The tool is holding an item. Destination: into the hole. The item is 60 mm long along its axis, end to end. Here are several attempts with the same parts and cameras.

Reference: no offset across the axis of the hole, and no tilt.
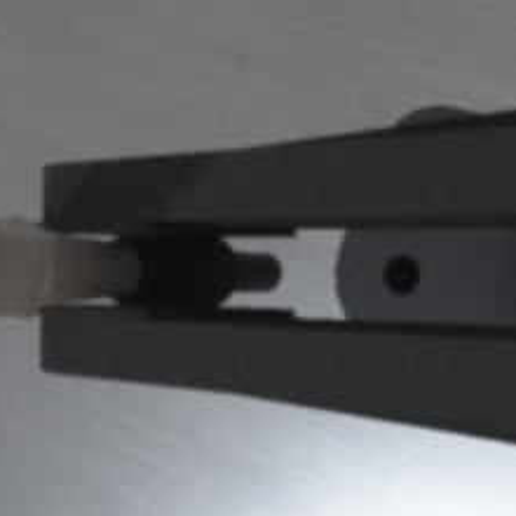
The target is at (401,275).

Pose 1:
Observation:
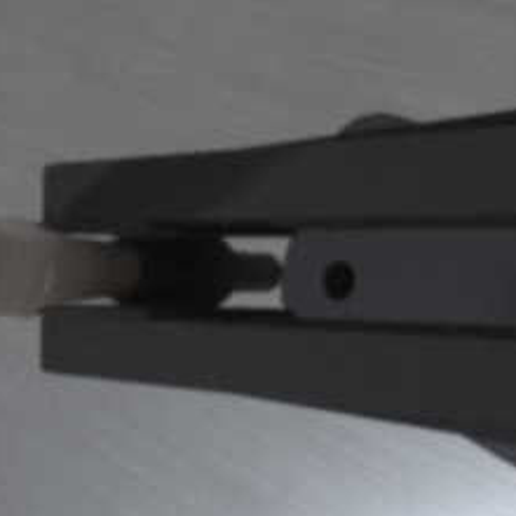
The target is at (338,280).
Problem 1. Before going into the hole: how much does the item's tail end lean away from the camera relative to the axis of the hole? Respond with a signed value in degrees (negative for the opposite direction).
-7
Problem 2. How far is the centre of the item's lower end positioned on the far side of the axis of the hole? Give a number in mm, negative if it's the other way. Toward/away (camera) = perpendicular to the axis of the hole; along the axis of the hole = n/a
-8.1

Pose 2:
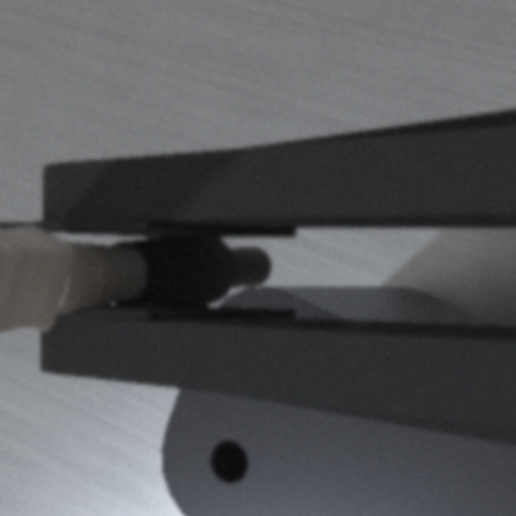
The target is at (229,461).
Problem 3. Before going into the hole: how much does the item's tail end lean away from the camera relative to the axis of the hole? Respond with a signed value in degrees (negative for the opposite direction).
0
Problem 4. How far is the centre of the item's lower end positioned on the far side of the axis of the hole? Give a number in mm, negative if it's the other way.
-9.0

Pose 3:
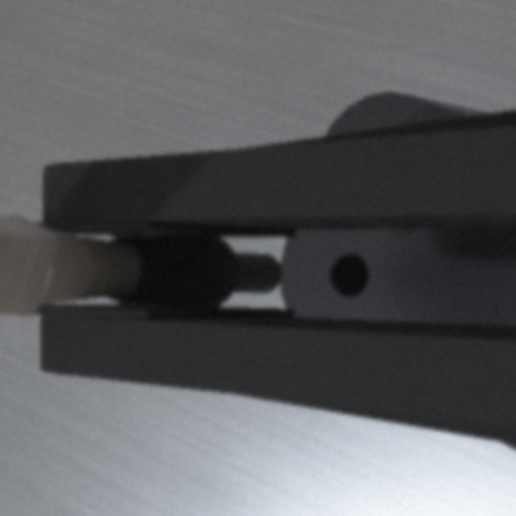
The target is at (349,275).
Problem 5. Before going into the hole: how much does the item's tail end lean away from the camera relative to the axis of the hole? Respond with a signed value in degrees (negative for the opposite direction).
0
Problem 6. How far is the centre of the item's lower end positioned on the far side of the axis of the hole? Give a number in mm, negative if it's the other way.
1.4

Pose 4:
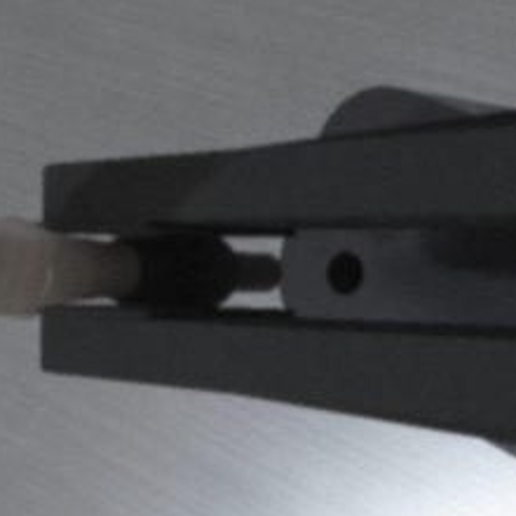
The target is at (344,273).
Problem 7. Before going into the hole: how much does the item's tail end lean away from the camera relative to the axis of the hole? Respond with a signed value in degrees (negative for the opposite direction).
-5
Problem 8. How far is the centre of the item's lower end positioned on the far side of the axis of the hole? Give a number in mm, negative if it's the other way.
1.6
